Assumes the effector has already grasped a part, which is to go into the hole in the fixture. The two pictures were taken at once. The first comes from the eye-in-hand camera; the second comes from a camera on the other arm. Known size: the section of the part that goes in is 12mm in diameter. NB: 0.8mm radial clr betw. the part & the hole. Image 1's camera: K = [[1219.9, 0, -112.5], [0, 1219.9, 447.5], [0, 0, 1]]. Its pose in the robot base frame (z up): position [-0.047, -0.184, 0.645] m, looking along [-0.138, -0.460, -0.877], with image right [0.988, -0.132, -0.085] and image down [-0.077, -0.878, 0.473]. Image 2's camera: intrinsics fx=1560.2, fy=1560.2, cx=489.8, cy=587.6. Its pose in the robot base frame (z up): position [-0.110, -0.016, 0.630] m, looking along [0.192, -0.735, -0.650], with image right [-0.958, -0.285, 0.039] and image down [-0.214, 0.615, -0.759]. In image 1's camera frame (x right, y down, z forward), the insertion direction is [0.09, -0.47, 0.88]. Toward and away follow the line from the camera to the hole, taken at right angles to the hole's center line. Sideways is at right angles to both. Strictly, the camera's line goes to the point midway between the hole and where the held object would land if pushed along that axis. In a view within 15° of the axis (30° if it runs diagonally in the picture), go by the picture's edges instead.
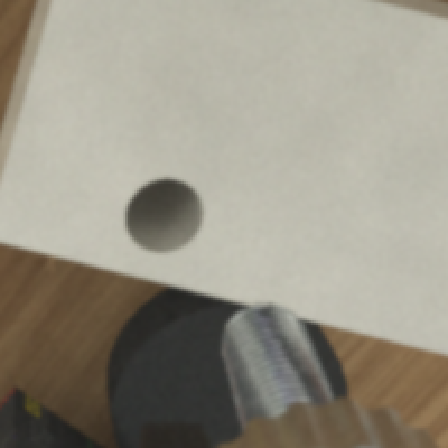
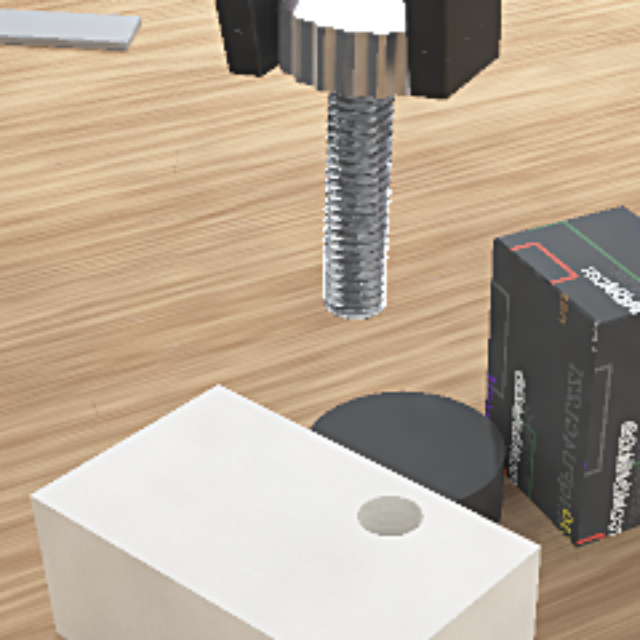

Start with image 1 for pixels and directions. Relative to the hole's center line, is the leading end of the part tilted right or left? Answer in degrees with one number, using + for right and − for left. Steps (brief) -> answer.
Leading end at (262, 338)
30 mm back along its center line: (296, 438)
If it were straight, that would be at (307, 433)
The difference has a component of 11.9 px left
At about 8.44 px/mm, that's 11.9 / 8.44 = 1.4 mm
Its rear end leans asin(1.4 / 30) = 3° that way, so its leading end points right
Final answer: 3
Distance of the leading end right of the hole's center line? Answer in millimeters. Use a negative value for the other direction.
6.7
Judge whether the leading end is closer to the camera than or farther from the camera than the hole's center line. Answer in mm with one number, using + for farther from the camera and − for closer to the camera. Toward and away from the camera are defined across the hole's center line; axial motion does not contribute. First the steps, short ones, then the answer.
Image 1: leading end at (262, 338), hole at (164, 216)
Image 2: leading end at (354, 305), hole at (390, 515)
Let g be the gap along the axis, d the offset away from image 1's camera, and s the offset to the right in image 1
s ≈ 6.7 mm
In image 1 it looks 21.8 mm out along the axis: 0.32 g + 0.94 d - 0.04 s = 21.8
In image 2 it looks 39.9 mm out along the axis: 0.79 g + 0.62 d = 39.9
Solving: g = 43.8 mm, d = 8.6 mm
Final answer: 8.6
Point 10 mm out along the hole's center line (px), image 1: (170, 234)
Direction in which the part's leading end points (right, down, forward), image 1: [0.13, -0.49, 0.86]
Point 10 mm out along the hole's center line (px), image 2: (390, 476)
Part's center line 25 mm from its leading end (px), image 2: (358, 183)
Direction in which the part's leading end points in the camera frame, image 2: [-0.09, 0.76, 0.65]
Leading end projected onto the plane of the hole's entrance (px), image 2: (357, 491)
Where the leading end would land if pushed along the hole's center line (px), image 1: (217, 240)
